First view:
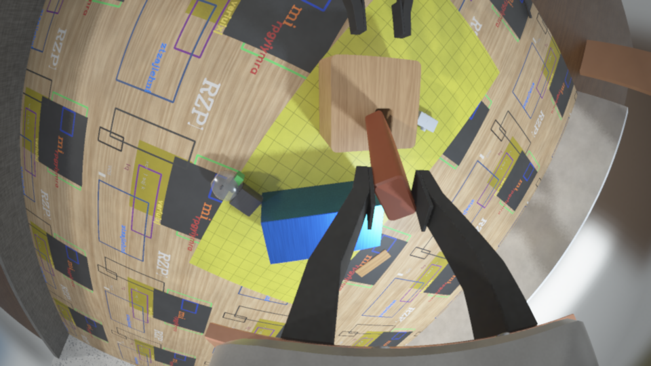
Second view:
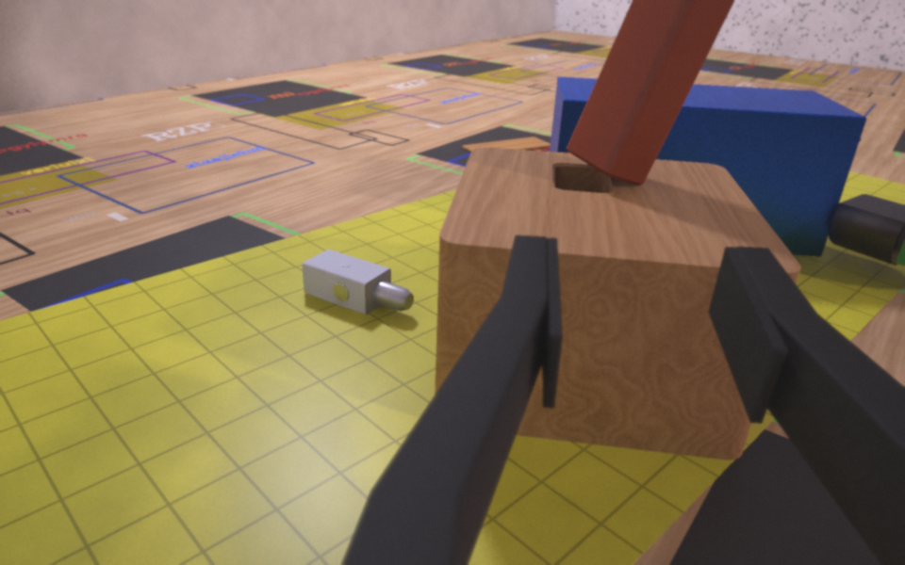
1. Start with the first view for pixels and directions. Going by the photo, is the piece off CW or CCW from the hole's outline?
It's off 29° CCW.
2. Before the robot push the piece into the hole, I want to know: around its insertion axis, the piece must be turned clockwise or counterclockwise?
Clockwise
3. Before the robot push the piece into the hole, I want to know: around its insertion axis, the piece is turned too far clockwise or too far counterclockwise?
Too far counterclockwise
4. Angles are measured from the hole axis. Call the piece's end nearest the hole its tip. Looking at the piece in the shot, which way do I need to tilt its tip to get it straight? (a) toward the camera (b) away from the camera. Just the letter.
a
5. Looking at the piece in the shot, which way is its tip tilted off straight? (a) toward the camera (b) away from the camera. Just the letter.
b
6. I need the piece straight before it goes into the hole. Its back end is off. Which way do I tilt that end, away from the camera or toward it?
Away from the camera.
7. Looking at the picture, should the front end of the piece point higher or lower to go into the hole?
lower
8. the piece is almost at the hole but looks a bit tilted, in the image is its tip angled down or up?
its tip is angled up.
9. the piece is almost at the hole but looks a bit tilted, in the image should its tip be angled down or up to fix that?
its tip should be angled down.
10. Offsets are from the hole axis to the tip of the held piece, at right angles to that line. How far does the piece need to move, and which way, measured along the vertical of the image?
4.8 mm toward the top
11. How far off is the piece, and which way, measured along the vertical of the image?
4.8 mm toward the bottom
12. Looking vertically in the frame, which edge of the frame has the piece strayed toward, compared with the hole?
The bottom edge
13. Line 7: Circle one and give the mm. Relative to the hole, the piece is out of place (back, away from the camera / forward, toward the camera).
Forward, toward the camera, 5.5 mm
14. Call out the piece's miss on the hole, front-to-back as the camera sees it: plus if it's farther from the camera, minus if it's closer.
-5.5 mm
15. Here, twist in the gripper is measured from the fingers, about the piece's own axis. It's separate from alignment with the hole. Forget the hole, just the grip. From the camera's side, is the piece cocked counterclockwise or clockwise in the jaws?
counterclockwise
